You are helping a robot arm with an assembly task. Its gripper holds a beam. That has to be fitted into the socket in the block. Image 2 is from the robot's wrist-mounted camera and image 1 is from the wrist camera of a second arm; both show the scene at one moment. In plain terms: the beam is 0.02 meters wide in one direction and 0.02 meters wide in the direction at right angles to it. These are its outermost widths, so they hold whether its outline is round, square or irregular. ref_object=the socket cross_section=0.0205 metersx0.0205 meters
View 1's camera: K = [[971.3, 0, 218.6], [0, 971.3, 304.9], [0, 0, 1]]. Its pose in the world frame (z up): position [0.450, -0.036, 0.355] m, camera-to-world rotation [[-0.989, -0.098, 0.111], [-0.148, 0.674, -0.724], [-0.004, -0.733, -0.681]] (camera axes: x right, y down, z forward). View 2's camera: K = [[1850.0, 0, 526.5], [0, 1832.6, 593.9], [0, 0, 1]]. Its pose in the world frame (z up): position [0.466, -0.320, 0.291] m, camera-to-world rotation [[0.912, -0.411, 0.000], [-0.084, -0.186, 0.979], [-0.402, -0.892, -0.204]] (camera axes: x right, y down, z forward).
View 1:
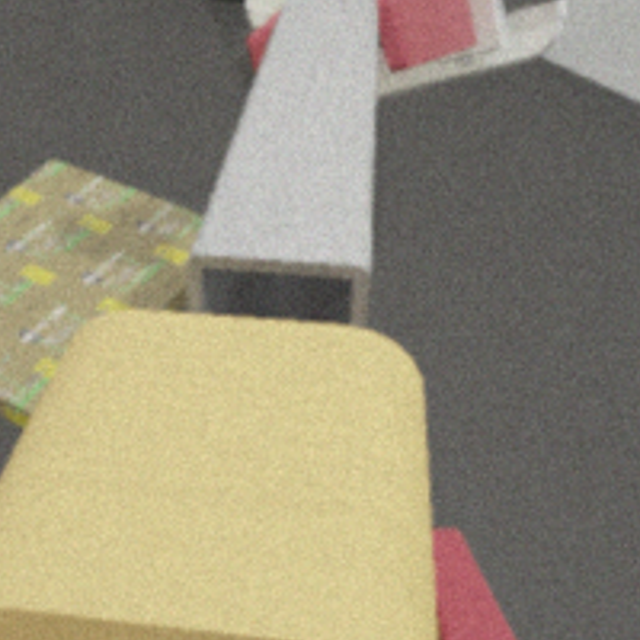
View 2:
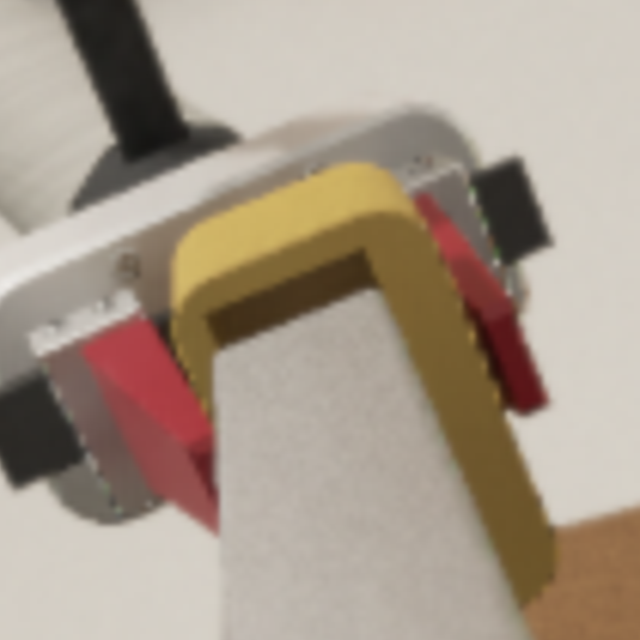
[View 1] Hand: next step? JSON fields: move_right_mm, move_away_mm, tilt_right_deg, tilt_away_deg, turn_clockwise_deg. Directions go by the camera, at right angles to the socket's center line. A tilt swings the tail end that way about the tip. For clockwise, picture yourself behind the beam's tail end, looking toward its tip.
{"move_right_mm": 0.2, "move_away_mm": -0.1, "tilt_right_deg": 0, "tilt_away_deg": 0, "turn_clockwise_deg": 0}

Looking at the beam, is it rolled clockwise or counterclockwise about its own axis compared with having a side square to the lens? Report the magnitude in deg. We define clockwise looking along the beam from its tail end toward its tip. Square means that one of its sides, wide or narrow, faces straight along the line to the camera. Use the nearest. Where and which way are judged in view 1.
Clockwise, 7°

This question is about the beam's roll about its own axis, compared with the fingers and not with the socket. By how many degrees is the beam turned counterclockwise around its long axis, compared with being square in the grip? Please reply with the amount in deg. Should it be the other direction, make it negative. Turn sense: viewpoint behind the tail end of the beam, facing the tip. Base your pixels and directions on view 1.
21
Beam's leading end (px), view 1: (275, 337)
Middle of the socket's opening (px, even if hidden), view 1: (257, 443)
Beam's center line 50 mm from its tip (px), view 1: (306, 167)
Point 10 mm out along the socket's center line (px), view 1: (268, 384)
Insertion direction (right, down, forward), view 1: [-0.15, 0.51, -0.85]
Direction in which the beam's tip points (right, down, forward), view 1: [-0.15, 0.51, -0.85]
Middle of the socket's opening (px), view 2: (317, 358)
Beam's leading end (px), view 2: (330, 402)
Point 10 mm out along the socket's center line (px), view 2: (323, 380)
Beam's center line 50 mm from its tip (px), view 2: (370, 559)
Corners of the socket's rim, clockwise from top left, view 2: (202, 314), (363, 247), (428, 401), (273, 465)
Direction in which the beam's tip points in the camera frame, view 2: [-0.16, -0.37, 0.92]
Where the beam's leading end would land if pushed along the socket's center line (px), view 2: (319, 358)
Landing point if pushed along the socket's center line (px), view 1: (255, 444)
